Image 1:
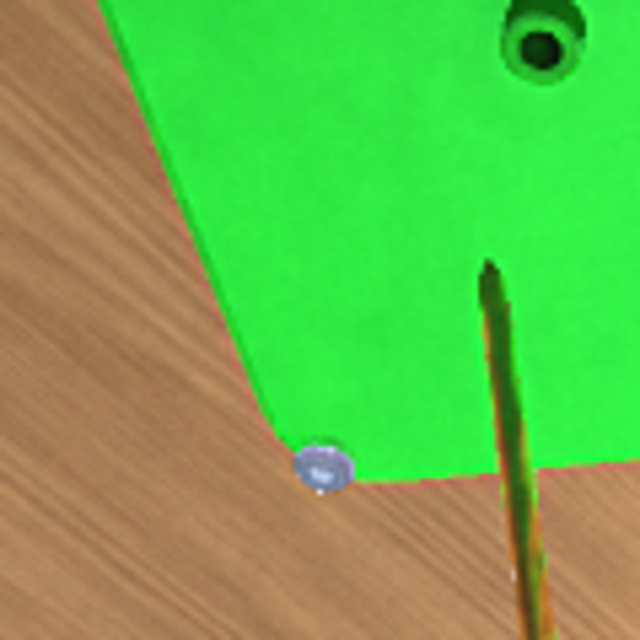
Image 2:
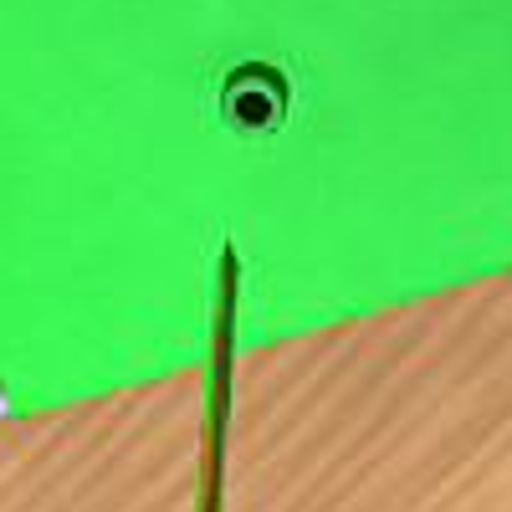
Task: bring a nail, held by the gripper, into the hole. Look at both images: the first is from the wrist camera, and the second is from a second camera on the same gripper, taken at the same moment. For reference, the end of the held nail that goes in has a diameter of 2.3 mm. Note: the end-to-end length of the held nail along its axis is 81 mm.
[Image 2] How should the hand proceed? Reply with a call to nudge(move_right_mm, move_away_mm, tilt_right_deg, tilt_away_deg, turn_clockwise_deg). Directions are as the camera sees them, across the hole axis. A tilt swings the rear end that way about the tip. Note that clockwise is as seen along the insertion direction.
nudge(-0.6, 0.8, -5, -10, 0)
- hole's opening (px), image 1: (540, 52)
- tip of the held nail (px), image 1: (488, 258)
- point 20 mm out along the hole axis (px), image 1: (513, 182)
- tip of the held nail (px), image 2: (228, 243)
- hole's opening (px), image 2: (252, 108)
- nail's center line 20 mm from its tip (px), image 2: (217, 389)
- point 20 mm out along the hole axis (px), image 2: (233, 193)
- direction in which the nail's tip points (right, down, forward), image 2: [0.15, -0.57, 0.81]
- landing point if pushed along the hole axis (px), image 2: (259, 103)
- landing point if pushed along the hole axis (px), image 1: (533, 42)
